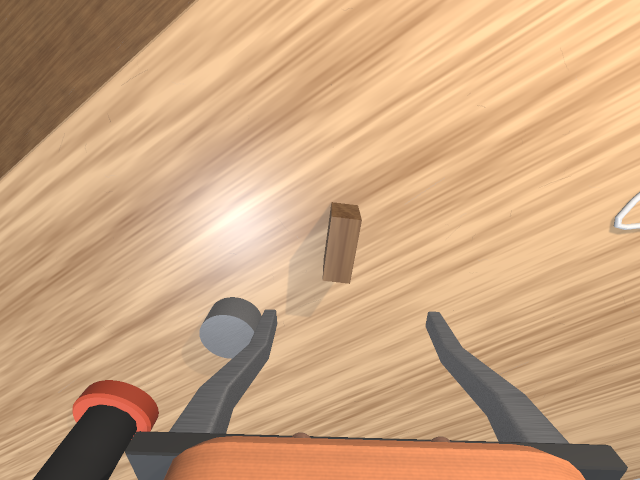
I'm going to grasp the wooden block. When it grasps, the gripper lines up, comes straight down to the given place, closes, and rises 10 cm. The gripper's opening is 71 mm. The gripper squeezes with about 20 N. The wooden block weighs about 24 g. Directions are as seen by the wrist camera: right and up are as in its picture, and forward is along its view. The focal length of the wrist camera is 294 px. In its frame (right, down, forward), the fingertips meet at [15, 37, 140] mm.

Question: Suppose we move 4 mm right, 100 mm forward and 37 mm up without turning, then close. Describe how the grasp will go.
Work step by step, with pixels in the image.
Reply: Open fingertips: [299, 240] and [387, 241]
Their height above the table: 13 mm
Way in: clear.
The fingers overlap it by 21 mm from their tips.
Width at the pads: 22 mm
Once gripped, the pads press on it about 5° from head-on.
Weight: about 24 g
Center of mass: [340, 242], 1 mm horizontally from the middle of where it's gripped
The pads can hold that.
Answer: It's held firmly, and lifts cleanly.
